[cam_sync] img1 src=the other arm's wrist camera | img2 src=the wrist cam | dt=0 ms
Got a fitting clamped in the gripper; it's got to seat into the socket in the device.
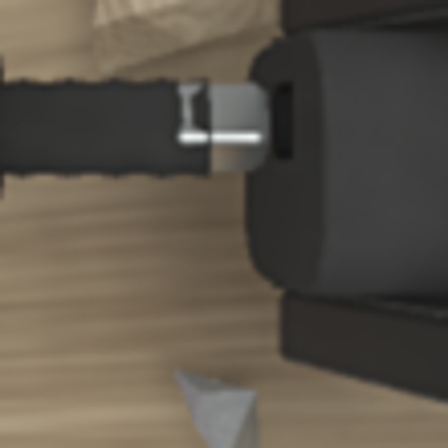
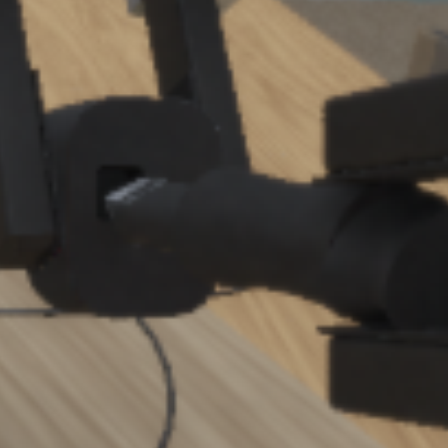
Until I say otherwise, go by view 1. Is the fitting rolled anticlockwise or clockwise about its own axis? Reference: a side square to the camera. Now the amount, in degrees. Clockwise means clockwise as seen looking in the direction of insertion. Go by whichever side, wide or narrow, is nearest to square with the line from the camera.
Can't tell exactly from this view: somewhere between 24° anticlockwise and 52° anticlockwise. A closer look or another angle would help.
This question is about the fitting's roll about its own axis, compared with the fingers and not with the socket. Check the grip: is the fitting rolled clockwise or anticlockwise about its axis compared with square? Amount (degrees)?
Anticlockwise, 28°
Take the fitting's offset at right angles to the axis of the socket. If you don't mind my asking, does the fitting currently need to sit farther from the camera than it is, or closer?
closer
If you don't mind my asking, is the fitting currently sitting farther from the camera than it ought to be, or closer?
farther
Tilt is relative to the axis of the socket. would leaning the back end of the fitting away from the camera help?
no
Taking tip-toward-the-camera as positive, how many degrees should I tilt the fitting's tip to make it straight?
-5 degrees
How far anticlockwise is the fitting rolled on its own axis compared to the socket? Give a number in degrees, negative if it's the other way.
28
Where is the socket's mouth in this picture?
(283, 120)
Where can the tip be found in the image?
(263, 127)
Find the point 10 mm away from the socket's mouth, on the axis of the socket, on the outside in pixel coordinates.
(182, 120)
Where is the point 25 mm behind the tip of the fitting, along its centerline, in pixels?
(15, 128)
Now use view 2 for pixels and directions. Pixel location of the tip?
(129, 209)
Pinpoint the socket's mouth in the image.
(121, 193)
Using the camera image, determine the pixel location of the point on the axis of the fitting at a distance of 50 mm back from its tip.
(346, 247)
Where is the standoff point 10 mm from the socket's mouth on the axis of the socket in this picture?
(154, 192)
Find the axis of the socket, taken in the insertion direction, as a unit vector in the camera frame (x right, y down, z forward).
[-0.38, -0.05, 0.92]
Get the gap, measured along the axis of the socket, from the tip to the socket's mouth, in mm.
1 mm
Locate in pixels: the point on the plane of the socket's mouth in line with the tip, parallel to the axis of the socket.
(125, 209)
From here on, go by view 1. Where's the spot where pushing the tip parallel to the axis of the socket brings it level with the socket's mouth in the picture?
(277, 127)
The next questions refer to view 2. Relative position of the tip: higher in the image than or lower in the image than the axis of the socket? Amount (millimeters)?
Lower, 2 mm
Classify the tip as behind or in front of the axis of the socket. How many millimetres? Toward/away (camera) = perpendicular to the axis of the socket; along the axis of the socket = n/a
Behind, 1 mm
